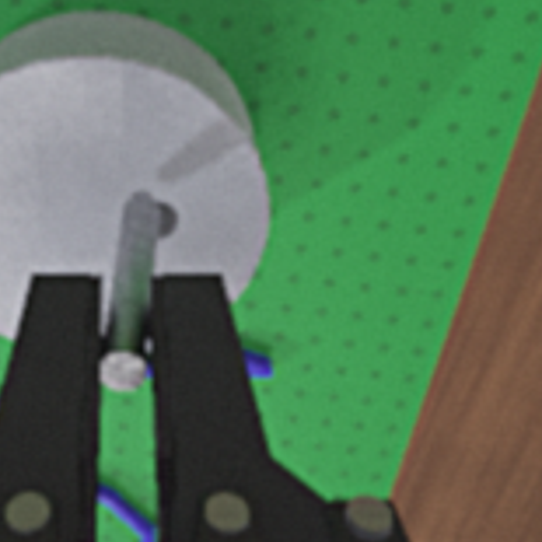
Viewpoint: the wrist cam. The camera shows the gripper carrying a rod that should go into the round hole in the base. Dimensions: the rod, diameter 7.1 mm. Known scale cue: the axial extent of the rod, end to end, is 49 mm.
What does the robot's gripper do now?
Swing the rod's back end 3 degrees right, pivoting on its leading end. Shift the rod 2.9 mm right and 6.9 mm to the far side. Then slide it straight in.
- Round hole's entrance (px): (156, 220)
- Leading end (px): (142, 200)
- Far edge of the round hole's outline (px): (156, 239)
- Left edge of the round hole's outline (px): (133, 220)
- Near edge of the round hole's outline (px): (156, 201)
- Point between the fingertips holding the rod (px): (126, 314)
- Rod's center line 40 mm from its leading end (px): (127, 333)
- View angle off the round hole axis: 32 degrees
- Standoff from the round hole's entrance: 3.2 mm
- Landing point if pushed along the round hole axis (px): (142, 192)
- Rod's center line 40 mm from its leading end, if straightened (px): (141, 332)
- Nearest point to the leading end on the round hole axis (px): (156, 229)
